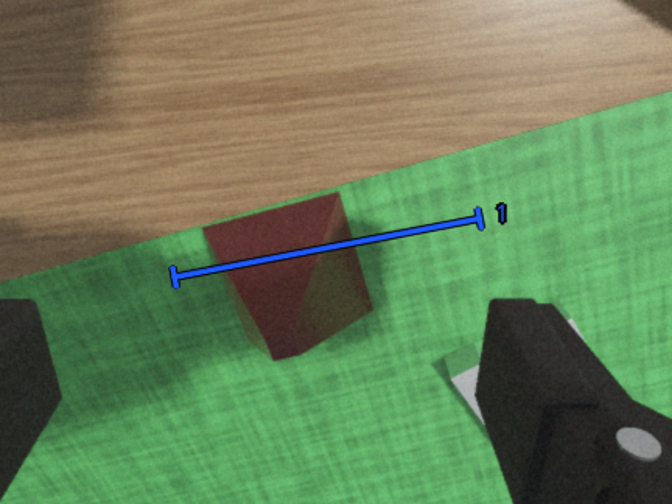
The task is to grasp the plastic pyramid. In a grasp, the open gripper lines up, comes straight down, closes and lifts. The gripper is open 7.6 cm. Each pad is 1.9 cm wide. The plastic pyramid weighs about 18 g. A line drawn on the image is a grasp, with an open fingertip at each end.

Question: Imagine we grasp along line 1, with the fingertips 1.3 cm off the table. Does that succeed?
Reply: Yes.
